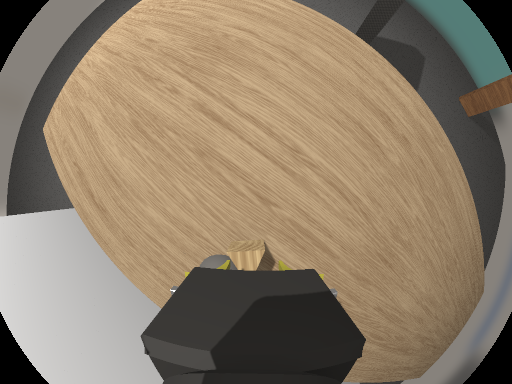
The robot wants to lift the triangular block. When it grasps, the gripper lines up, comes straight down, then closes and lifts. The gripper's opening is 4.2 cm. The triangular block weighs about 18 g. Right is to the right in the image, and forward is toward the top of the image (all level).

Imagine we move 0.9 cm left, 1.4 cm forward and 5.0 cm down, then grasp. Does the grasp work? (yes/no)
no
